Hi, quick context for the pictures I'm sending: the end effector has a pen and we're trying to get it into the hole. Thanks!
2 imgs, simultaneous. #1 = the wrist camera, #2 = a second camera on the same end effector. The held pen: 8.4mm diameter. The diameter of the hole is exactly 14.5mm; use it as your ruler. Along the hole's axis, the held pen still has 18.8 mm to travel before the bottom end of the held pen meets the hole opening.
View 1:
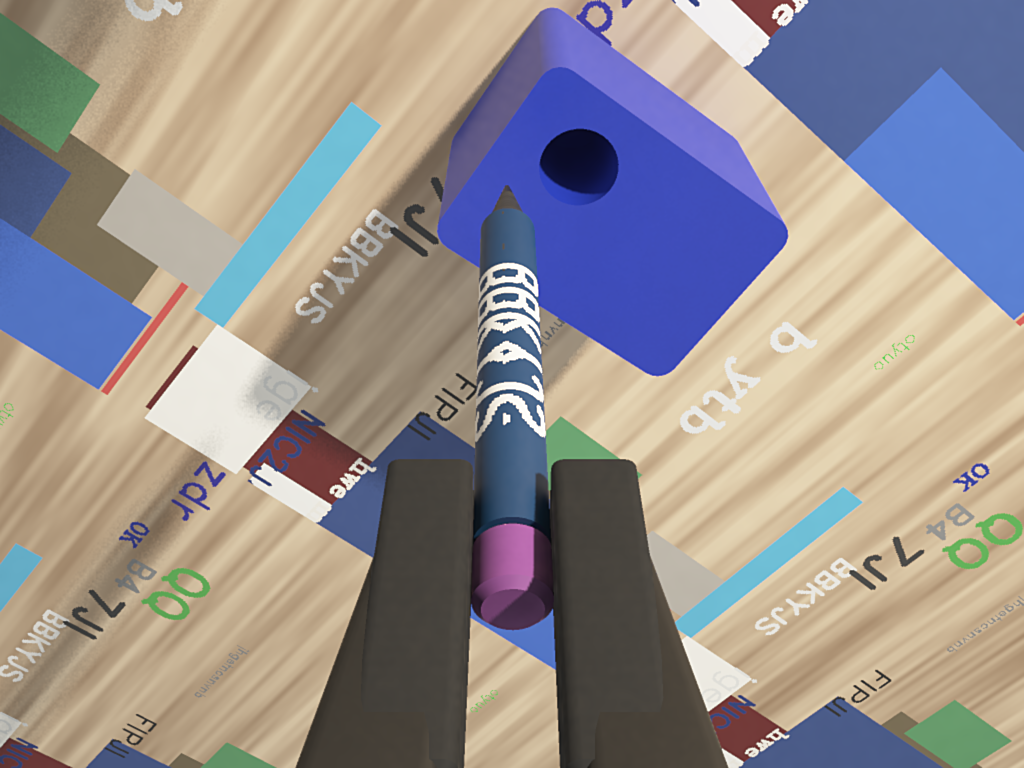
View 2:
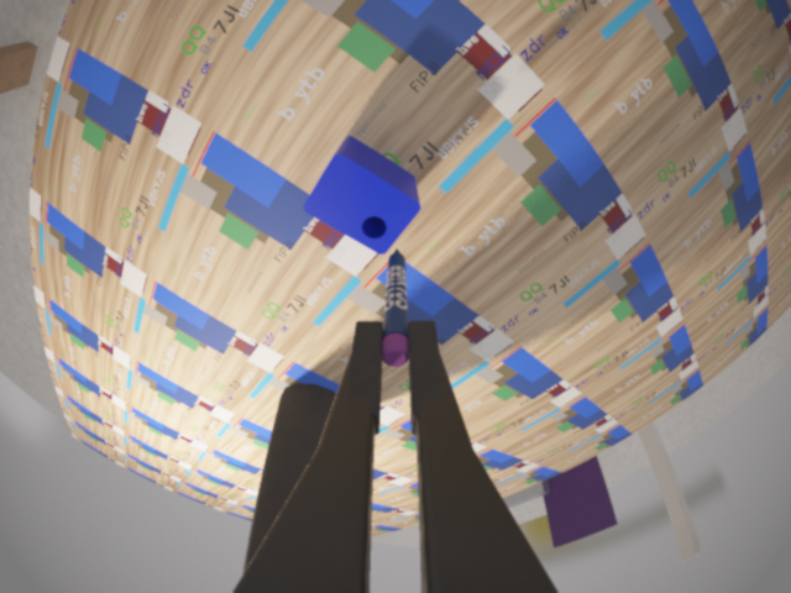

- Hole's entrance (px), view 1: (578, 167)
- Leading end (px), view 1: (507, 187)
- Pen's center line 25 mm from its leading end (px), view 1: (508, 269)
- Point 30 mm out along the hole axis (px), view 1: (588, 232)
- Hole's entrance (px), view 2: (374, 227)
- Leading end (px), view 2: (397, 248)
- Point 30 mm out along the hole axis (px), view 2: (371, 254)
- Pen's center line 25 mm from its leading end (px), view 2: (396, 269)
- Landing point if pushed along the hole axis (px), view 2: (396, 232)
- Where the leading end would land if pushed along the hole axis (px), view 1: (507, 150)

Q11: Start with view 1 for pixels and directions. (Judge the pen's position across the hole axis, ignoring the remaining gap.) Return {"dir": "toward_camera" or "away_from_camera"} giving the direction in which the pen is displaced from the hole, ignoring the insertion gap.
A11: {"dir": "toward_camera"}

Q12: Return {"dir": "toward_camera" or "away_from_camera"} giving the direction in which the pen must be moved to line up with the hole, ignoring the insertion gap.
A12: {"dir": "away_from_camera"}

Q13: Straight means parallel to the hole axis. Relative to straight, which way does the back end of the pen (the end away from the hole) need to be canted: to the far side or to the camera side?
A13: Camera side

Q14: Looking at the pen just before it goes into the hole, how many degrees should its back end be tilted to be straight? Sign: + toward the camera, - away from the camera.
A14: +7.9°

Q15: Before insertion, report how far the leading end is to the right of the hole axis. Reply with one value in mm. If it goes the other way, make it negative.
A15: -12.6

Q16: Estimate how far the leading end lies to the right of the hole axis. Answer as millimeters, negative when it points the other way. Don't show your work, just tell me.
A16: -12.6

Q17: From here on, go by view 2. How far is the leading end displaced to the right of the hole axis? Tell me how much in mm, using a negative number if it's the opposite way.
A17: +13.0
